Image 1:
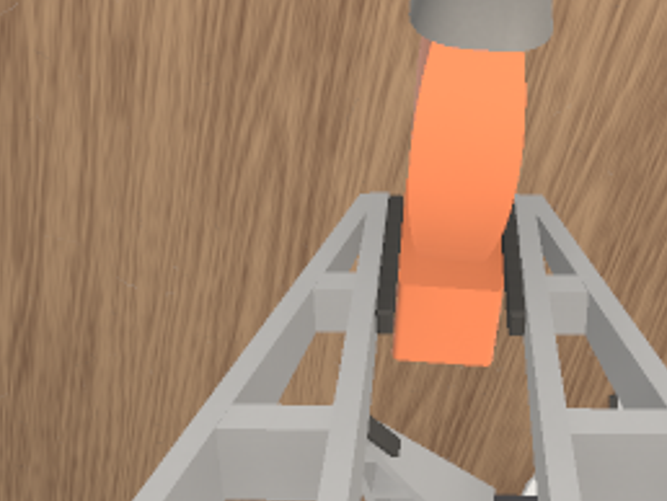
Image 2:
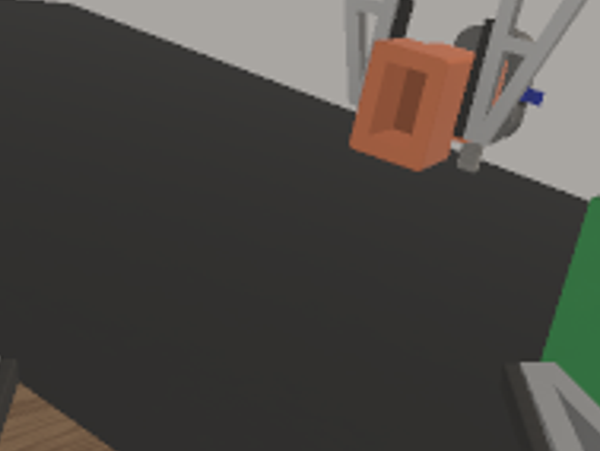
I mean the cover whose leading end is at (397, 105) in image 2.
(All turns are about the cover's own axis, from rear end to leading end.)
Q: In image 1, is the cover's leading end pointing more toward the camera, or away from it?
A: Away
